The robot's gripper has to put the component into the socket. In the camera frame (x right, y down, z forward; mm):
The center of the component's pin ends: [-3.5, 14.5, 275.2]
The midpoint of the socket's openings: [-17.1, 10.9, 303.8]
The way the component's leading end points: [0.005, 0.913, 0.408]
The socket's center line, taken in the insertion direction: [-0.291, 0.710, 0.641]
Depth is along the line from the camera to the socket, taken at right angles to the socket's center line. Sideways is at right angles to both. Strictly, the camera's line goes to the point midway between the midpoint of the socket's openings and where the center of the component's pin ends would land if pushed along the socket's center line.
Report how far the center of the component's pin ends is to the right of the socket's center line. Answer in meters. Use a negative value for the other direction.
0.013

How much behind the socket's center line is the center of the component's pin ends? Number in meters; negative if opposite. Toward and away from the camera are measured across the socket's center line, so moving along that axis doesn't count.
-0.021

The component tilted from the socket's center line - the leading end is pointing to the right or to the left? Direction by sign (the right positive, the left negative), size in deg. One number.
20

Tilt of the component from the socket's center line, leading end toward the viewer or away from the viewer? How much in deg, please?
Toward, 14°
